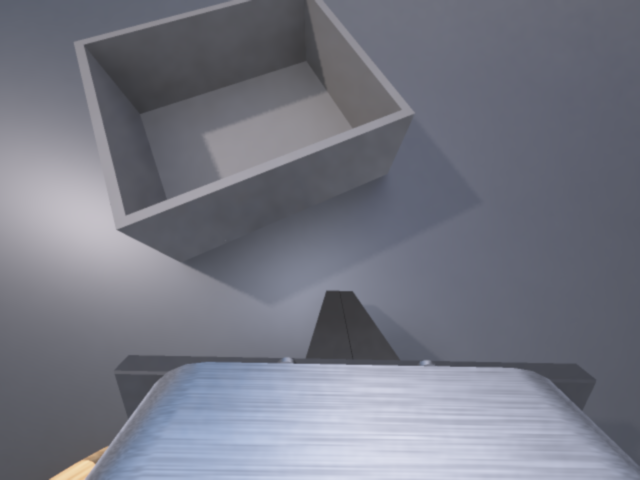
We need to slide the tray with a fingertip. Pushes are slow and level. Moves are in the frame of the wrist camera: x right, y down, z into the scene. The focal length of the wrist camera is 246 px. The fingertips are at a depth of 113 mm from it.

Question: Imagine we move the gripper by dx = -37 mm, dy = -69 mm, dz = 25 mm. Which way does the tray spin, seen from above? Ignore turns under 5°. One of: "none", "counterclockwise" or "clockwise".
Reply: none
